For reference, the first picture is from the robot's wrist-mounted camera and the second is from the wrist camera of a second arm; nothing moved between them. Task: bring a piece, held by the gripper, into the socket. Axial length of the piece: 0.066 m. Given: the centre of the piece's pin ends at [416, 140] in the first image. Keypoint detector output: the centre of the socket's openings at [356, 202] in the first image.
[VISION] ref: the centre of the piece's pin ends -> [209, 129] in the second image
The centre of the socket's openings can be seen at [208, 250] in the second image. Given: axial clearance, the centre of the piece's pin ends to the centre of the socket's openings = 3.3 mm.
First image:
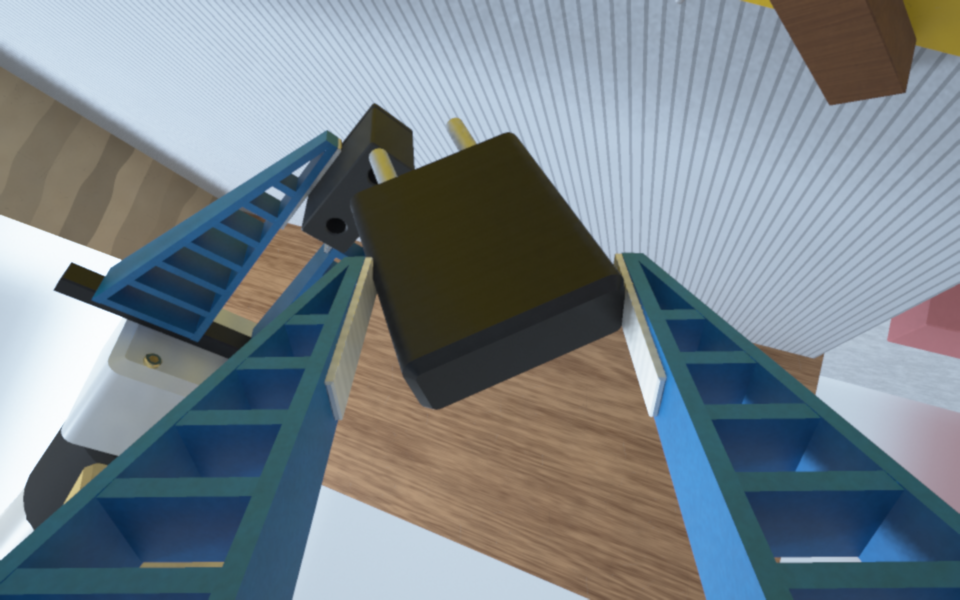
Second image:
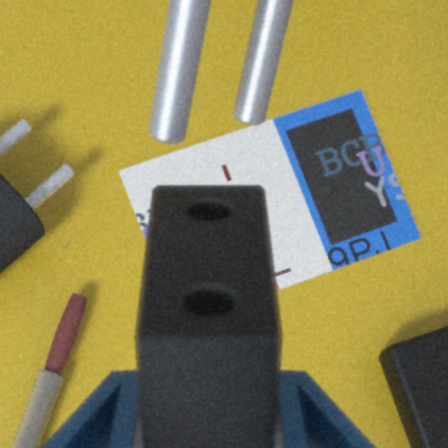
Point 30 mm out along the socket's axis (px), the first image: [350, 278]

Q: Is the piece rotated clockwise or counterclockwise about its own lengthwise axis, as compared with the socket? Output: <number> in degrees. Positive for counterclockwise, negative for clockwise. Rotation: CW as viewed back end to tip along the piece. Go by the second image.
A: -34

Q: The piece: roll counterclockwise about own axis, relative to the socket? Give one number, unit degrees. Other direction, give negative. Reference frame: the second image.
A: -34
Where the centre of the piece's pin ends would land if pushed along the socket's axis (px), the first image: [415, 133]

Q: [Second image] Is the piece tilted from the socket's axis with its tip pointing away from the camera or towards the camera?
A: Towards

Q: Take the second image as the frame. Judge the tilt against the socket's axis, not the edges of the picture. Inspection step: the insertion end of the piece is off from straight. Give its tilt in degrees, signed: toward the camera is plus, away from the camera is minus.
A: 6°

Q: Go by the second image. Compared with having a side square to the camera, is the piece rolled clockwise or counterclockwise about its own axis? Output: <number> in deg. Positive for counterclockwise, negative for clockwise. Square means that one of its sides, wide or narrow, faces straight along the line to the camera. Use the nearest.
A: -30

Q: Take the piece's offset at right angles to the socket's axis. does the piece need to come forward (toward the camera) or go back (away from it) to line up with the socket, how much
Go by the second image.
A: forward, 24 mm
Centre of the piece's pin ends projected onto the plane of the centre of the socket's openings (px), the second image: [209, 155]

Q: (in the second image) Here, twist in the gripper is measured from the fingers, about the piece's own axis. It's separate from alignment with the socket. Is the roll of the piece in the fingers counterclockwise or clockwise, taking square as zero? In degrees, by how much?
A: 12° counterclockwise

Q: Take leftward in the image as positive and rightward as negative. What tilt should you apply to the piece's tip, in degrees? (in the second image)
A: -12°

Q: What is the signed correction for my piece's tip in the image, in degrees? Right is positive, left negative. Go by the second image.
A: 12°
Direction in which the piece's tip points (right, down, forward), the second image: [-0.20, 0.80, 0.56]
